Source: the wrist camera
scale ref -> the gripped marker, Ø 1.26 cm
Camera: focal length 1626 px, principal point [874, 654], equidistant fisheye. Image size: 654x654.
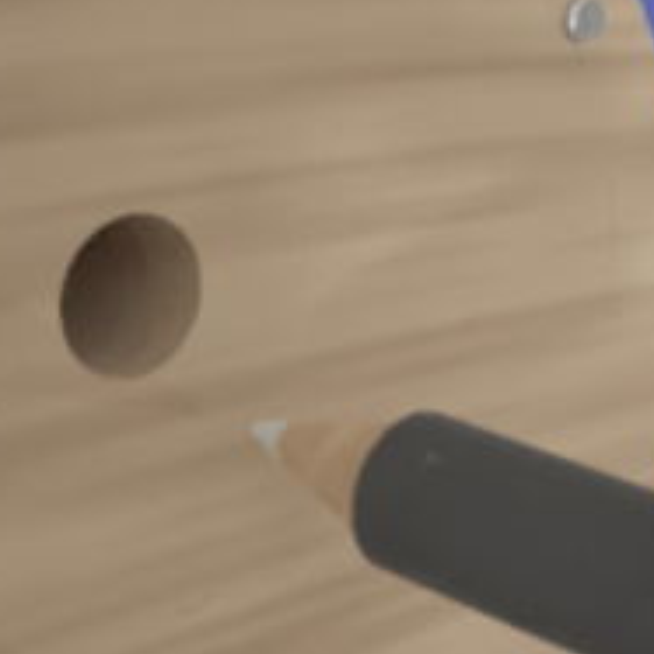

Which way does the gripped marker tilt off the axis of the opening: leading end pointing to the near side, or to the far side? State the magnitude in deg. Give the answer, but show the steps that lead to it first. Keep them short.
Leading end at [257, 429]
30 mm back along its center line: [526, 537]
If it were straight, that would be at [505, 530]
The difference has a component of 23.4 px to the far side
At about 9.31 px/mm, that's 23.4 / 9.31 = 2.5 mm
Its back end leans asin(2.5 / 30) = 5° that way, so its leading end points to the near side
Final answer: 5° to the near side

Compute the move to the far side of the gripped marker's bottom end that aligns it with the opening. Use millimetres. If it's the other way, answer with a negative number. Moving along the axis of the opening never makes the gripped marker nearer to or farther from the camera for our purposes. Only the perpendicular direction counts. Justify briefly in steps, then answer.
Leading end at [257, 429], opening at [132, 297]
Gap along the axis ≈ 2.6 mm
Pushed straight in, it lands at [240, 421]
Its miss has a component of 145.0 px to the far side
Scale that way ≈ 9.86 px/mm
Offset = 145.0 / 9.86 = 14.7 mm
Final answer: -14.7

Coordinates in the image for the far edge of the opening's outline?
[194, 322]

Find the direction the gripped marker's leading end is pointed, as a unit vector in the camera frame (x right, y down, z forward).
[-0.85, -0.34, 0.40]

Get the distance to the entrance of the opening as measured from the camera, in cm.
13.0 cm

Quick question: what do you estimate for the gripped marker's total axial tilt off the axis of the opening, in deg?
5
